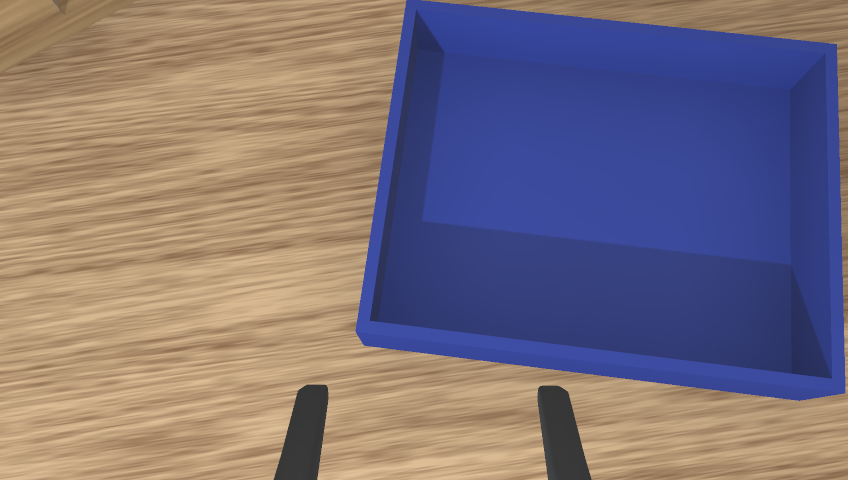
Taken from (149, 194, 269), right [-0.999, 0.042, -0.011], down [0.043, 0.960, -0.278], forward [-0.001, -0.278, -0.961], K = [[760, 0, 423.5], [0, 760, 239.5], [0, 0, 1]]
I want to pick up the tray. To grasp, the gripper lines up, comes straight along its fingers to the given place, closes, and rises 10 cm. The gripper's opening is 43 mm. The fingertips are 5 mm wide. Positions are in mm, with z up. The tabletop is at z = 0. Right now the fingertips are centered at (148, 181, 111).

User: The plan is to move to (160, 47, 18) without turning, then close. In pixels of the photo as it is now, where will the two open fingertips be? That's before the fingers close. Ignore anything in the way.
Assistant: (328, 48) and (444, 48)

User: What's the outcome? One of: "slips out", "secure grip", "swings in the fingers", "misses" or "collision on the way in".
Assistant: secure grip
